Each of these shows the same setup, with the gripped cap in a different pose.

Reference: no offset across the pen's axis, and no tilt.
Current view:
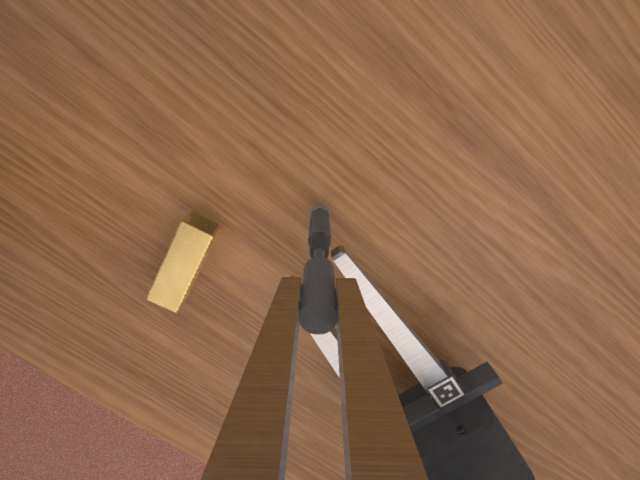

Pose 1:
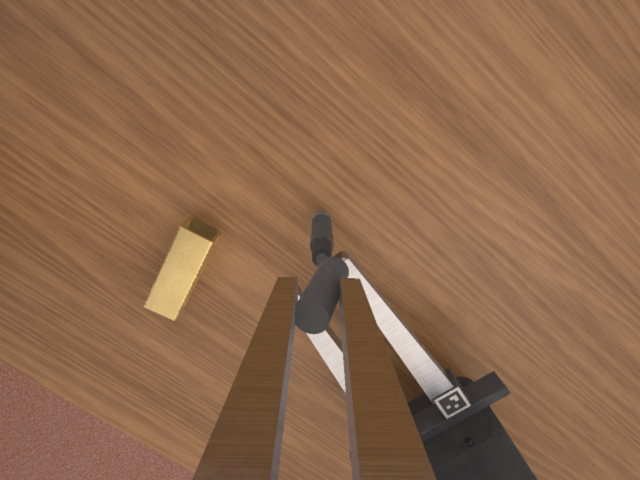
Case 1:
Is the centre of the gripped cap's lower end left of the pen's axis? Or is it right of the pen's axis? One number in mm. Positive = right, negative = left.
5

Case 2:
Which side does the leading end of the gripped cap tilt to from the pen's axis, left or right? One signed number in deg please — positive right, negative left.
14

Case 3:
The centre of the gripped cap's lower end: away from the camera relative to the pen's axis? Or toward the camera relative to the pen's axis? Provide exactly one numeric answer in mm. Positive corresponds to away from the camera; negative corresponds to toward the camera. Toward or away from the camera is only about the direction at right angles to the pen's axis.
0
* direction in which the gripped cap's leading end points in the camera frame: [0.25, -0.36, 0.90]

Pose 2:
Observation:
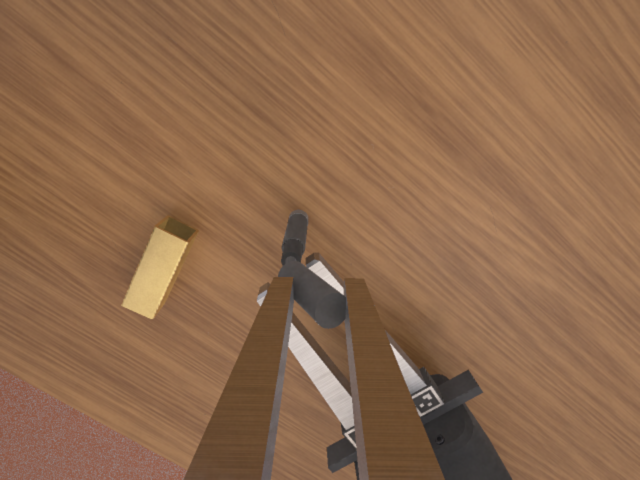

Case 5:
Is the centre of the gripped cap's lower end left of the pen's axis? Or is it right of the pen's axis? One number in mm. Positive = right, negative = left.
2

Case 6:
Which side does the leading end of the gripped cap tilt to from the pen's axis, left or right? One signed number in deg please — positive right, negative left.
-24

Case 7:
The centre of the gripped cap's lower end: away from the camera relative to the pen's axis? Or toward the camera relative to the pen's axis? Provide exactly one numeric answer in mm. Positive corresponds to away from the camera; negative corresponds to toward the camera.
0
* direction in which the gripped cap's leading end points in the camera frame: [-0.43, -0.24, 0.87]

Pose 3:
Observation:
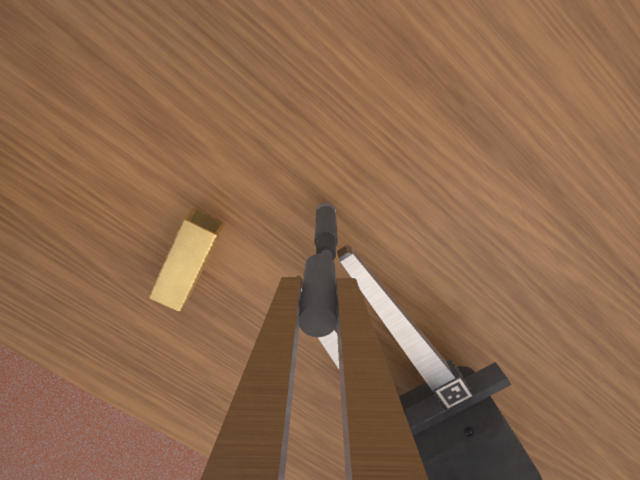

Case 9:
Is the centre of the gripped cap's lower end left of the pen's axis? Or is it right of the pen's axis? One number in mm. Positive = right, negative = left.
-2

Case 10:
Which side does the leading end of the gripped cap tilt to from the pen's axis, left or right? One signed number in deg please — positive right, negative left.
1

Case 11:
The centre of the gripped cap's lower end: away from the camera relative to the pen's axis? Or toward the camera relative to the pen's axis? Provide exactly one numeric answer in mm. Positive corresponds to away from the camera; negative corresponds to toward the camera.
0
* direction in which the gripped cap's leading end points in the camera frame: [0.02, -0.44, 0.90]

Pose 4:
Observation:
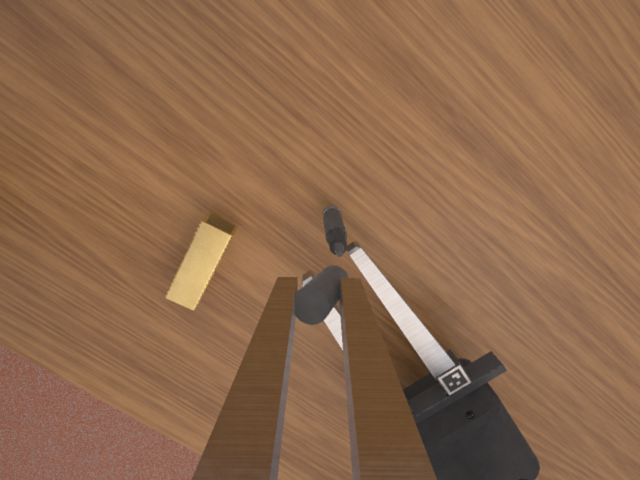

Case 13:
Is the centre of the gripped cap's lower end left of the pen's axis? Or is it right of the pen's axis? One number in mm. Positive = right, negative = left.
-4

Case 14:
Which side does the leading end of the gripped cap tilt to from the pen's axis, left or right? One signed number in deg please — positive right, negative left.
14

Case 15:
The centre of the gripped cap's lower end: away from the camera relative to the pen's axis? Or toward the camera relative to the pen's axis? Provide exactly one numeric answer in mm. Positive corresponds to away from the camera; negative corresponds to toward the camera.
2
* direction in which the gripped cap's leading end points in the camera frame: [0.25, -0.13, 0.96]
